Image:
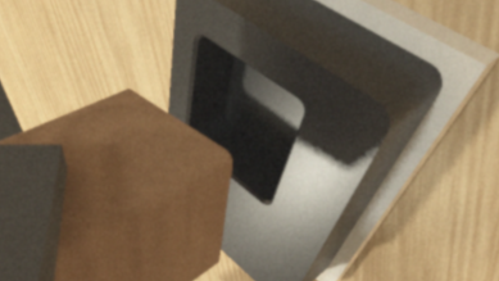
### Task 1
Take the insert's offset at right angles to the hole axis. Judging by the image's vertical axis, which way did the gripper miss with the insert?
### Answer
Down

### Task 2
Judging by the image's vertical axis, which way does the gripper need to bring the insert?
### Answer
Up

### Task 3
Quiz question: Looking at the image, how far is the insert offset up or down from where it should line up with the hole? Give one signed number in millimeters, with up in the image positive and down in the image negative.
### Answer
-4.3 mm

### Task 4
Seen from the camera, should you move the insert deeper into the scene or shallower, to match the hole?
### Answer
Deeper

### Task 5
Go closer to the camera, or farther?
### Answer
Farther.

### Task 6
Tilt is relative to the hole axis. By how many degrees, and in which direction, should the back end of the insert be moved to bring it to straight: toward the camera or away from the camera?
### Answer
2°, away from the camera

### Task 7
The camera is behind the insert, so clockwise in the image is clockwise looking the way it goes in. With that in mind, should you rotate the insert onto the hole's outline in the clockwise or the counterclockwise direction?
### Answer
Rotate it in the clockwise direction.

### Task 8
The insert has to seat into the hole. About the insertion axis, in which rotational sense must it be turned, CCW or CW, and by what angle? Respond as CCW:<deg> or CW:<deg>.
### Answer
CW:7

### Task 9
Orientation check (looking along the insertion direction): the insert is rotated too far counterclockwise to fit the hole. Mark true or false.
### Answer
True

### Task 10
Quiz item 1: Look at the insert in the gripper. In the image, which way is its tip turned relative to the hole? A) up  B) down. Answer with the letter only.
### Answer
B
